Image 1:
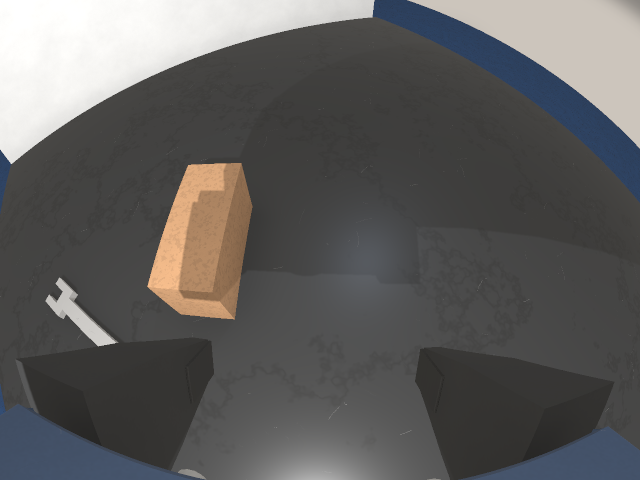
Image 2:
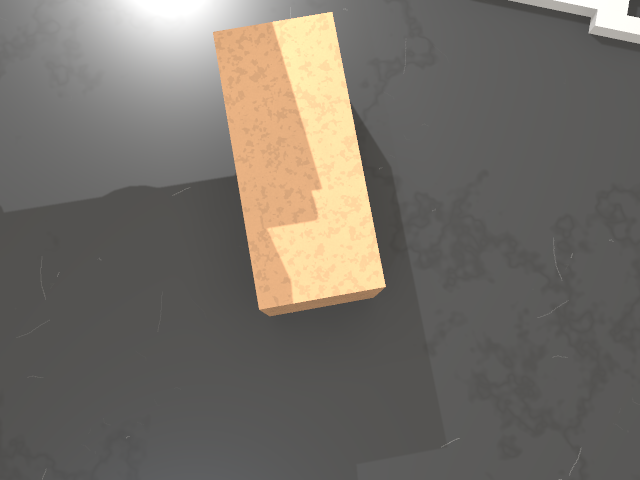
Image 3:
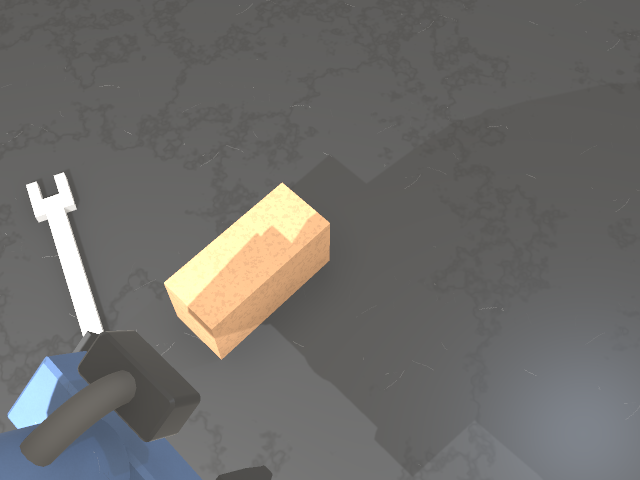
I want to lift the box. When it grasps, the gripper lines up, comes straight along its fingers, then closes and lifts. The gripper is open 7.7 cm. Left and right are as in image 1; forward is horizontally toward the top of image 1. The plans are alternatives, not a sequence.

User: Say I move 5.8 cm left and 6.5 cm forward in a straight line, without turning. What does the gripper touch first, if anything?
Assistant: Nothing

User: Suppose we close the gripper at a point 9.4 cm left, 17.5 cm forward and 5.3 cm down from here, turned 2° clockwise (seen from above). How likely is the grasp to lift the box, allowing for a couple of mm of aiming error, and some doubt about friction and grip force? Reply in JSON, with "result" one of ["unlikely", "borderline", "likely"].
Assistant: {"result": "unlikely"}

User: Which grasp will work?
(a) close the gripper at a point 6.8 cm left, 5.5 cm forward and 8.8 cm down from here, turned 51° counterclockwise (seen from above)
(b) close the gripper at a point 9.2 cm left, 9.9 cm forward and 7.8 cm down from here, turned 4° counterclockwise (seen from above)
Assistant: (b)
